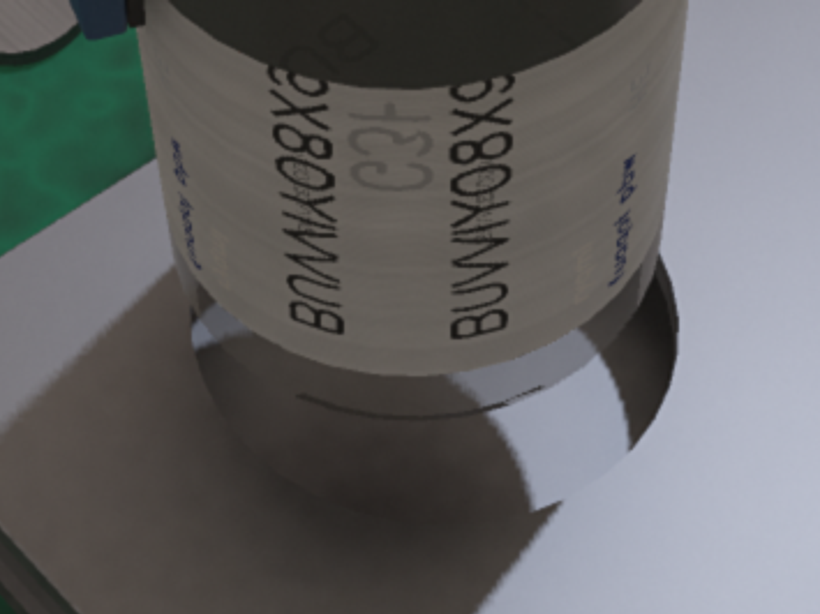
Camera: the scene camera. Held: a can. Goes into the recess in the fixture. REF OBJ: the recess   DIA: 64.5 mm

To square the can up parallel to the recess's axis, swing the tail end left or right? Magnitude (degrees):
Right, 4.2°

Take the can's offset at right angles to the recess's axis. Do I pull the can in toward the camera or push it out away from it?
Push it out away from the camera, 1.7 mm.

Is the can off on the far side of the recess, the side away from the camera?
No
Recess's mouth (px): (435, 313)
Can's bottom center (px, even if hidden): (415, 224)
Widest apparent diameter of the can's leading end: 455 px
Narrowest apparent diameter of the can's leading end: 364 px
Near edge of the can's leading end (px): (394, 415)
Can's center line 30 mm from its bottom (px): (412, 64)
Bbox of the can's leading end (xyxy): [188, 50, 642, 415]
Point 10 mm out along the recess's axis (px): (440, 268)
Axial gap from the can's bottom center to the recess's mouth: 20.9 mm
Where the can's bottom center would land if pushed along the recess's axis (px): (406, 321)
